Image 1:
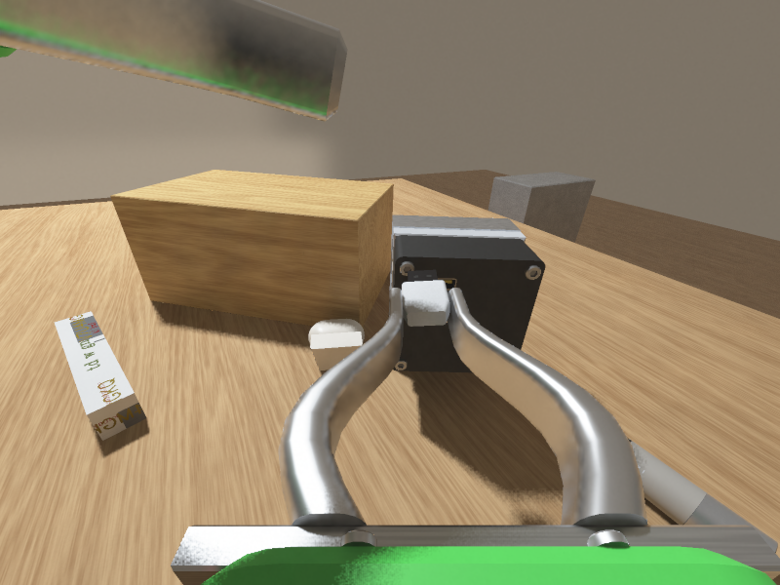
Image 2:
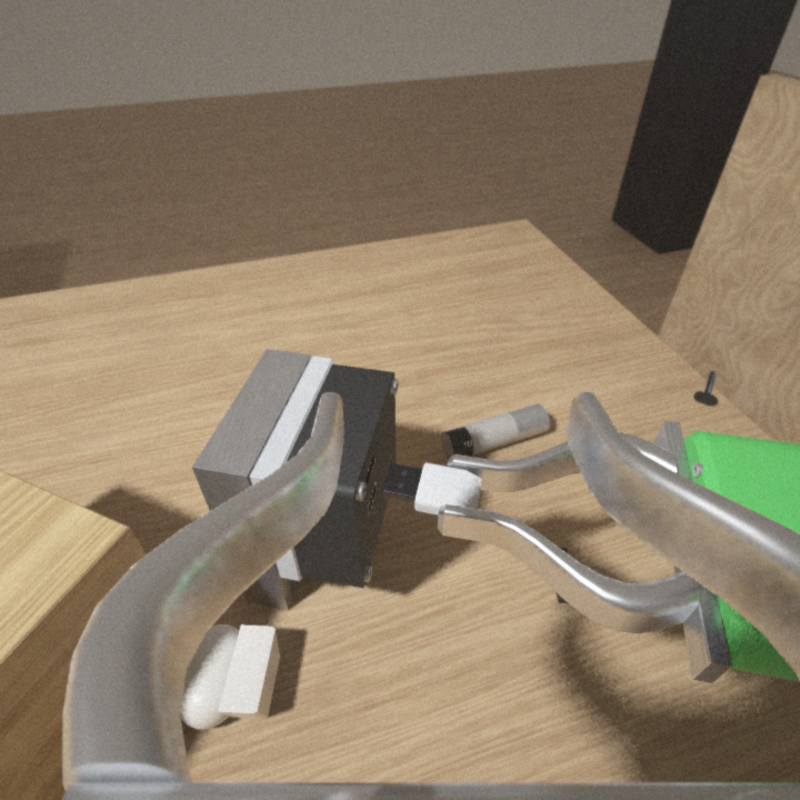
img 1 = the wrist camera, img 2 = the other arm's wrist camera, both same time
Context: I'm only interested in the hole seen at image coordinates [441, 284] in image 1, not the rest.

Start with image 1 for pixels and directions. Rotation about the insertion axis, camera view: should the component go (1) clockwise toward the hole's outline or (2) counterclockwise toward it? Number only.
1

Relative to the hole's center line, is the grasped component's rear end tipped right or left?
Left

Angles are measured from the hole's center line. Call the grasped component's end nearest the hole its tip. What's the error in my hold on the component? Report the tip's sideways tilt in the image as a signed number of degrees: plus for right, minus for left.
2.0°

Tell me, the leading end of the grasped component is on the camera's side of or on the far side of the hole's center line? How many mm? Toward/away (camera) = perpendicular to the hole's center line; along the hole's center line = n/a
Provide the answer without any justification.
Camera's side, 11.8 mm

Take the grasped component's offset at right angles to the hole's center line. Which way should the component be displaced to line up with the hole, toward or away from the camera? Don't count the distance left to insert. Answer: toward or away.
away

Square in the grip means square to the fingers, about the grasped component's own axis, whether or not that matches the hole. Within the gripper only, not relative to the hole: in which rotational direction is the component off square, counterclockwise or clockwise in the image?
Counterclockwise

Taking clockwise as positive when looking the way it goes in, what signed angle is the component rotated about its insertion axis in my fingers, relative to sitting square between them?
-4.6°
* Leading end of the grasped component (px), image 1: [422, 274]
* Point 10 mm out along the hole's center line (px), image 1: [444, 294]
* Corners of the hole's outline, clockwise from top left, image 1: [428, 278], [455, 279], [454, 289], [427, 288]
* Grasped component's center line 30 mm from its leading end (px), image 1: [426, 314]
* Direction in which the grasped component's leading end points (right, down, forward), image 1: [0.04, -0.50, 0.87]
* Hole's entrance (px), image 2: [370, 469]
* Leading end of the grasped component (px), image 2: [387, 479]
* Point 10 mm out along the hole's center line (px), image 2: [395, 473]
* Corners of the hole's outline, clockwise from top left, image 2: [373, 453], [374, 461], [366, 486], [365, 478]
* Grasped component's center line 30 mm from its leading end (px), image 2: [470, 495]
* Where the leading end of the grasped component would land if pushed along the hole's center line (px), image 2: [362, 475]
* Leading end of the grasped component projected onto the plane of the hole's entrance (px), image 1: [420, 265]

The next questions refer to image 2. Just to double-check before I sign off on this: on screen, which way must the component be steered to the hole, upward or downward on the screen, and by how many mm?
Upward, 2.7 mm

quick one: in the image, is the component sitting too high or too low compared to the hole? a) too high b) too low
b
